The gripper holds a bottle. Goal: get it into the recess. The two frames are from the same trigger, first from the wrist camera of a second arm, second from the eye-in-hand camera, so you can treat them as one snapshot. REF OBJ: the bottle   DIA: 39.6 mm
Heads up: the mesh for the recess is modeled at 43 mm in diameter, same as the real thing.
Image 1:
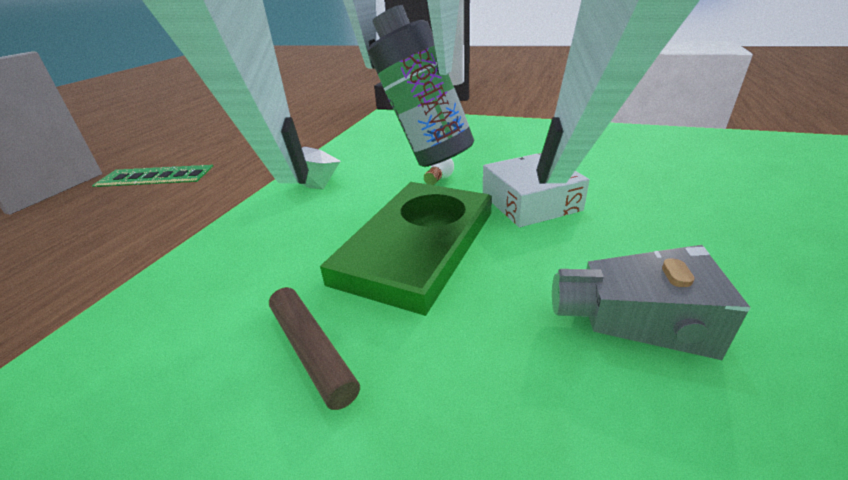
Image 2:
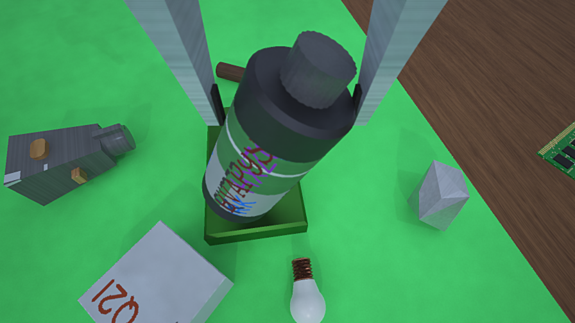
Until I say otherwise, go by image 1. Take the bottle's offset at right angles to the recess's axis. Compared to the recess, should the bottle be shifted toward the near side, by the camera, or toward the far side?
Toward the near side, 17.5 mm.
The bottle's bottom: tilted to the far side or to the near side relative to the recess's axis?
near side
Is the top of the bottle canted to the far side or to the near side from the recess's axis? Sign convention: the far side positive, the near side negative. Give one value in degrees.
+13
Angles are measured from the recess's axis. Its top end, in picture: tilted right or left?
left
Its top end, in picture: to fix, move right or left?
right
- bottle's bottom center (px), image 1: [447, 155]
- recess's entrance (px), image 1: [432, 209]
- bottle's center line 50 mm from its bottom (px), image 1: [415, 79]
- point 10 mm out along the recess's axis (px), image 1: [432, 195]
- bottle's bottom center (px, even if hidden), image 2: [238, 188]
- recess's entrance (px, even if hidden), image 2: [248, 182]
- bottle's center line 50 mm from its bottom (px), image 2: [274, 135]
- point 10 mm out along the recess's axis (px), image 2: [246, 175]
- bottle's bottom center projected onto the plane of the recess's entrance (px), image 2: [246, 210]
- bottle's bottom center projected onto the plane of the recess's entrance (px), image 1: [448, 196]
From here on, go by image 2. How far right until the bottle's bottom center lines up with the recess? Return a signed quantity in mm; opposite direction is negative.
+6.6
